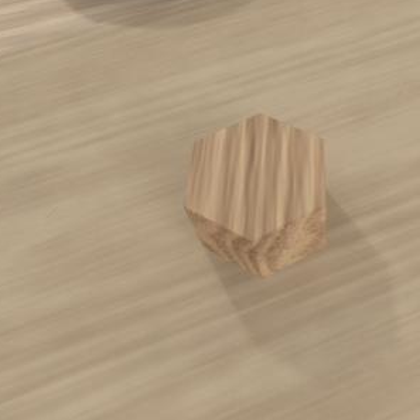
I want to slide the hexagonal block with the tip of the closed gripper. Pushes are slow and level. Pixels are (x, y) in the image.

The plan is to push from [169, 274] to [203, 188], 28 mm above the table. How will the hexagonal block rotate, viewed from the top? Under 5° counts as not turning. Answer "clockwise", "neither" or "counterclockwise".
clockwise
